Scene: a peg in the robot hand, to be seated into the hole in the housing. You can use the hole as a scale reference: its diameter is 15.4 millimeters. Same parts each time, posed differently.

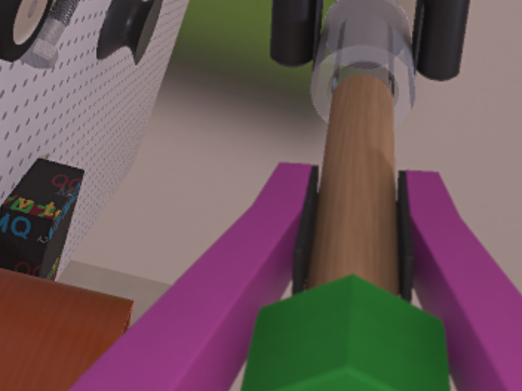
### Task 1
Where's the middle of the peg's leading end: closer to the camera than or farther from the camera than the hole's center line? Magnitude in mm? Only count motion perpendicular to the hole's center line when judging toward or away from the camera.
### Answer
0.0 mm

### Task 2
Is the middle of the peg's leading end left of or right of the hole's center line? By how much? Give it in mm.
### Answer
0.0 mm

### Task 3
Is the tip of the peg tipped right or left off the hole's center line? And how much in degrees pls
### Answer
0.0°
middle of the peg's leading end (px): (362, 102)
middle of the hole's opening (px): (362, 92)

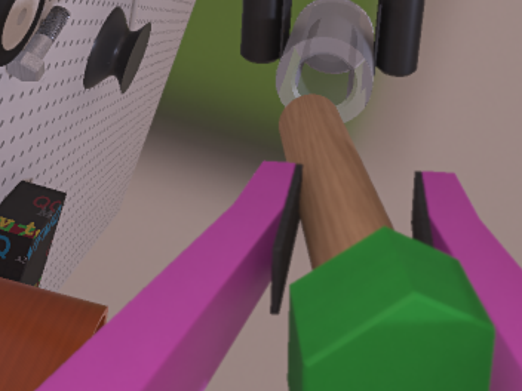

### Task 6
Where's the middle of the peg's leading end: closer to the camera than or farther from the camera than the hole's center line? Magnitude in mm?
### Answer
farther, 2.9 mm

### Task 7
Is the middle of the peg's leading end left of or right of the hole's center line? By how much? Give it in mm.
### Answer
left, 1.5 mm

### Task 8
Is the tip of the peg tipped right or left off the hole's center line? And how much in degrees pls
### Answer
left, 13.6°
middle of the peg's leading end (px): (309, 123)
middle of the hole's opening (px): (324, 82)

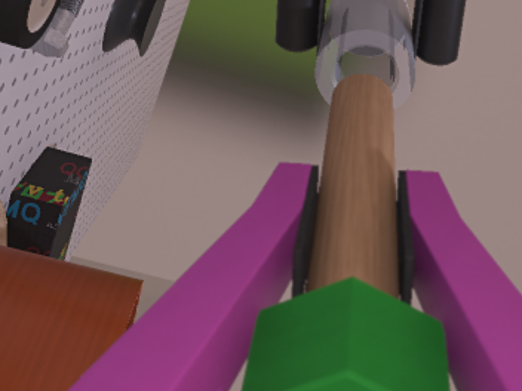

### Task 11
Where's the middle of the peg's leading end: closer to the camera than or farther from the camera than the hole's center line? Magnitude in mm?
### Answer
farther, 0.1 mm

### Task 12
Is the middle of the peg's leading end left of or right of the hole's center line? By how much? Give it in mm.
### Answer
left, 0.4 mm

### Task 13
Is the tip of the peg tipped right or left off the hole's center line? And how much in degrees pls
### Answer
0.0°
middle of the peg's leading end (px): (362, 100)
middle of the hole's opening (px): (365, 75)
